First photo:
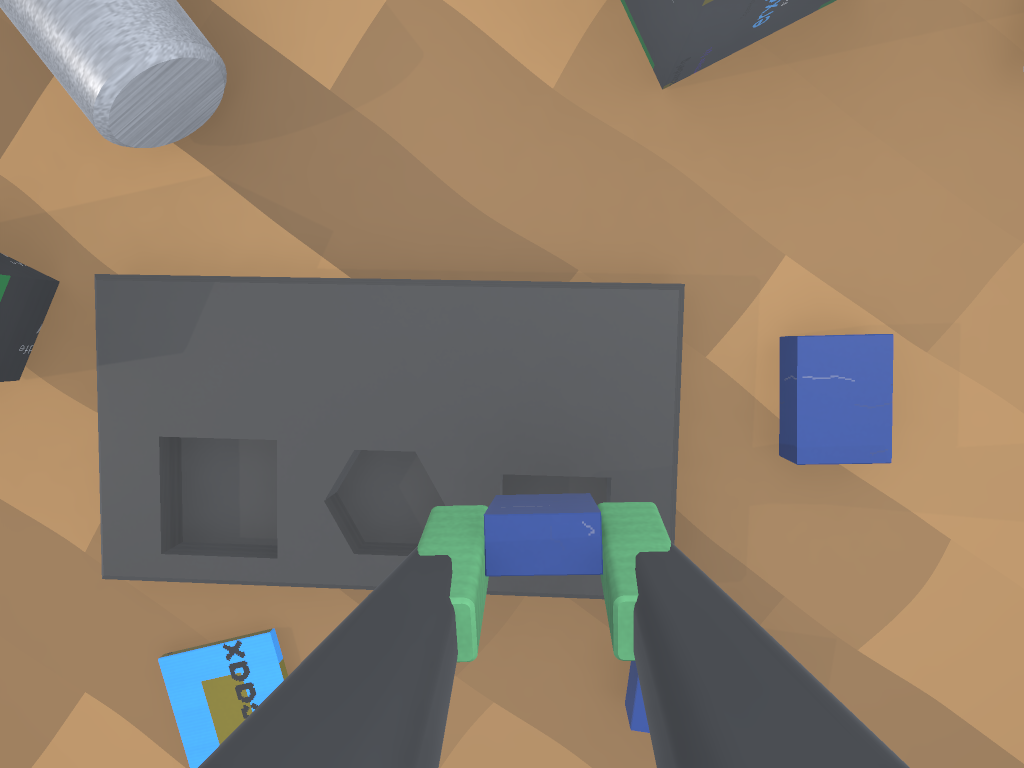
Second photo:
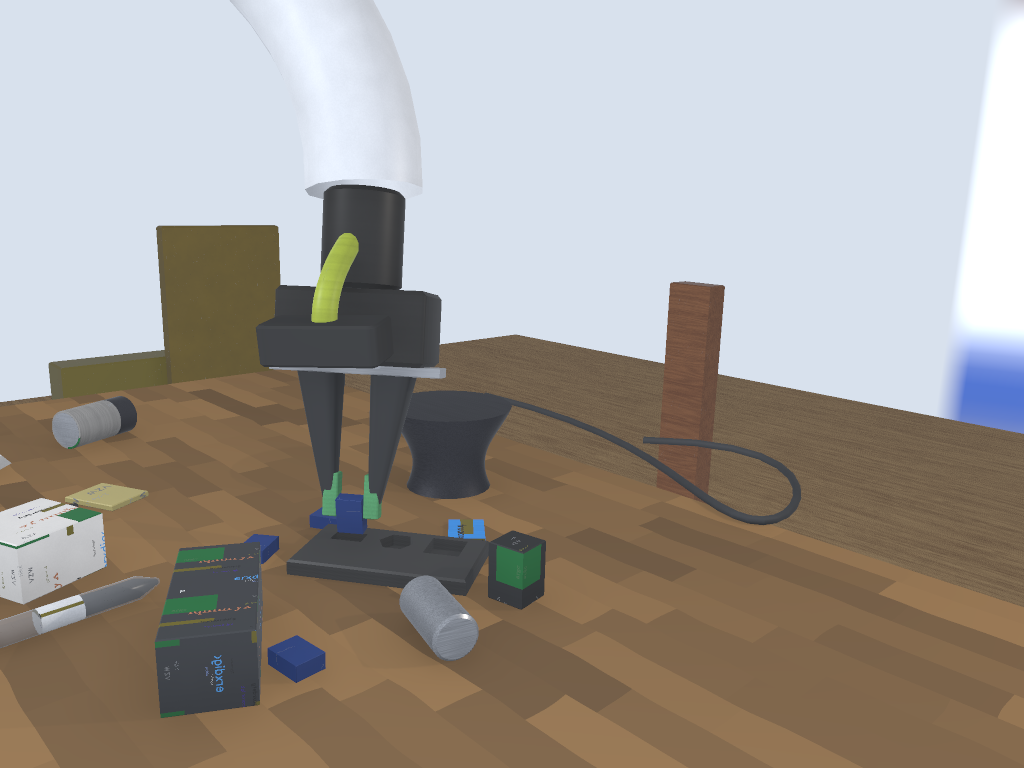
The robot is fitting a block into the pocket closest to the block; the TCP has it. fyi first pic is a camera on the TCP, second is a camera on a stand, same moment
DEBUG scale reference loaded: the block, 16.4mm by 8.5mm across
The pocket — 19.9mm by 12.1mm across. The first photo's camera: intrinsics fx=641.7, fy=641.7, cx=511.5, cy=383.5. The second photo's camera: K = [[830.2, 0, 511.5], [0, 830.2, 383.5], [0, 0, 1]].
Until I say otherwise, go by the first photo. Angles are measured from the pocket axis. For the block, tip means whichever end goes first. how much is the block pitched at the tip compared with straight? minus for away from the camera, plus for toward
-7°

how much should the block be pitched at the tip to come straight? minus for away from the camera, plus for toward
+7°

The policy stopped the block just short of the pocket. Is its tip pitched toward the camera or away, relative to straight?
Its tip is pitched away from the camera.

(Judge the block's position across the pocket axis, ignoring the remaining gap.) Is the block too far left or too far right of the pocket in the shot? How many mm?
Left, 2.0 mm

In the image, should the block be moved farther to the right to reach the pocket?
Yes

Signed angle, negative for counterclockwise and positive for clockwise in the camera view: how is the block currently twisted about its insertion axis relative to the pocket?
-3°

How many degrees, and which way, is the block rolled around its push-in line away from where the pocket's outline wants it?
3° counterclockwise.
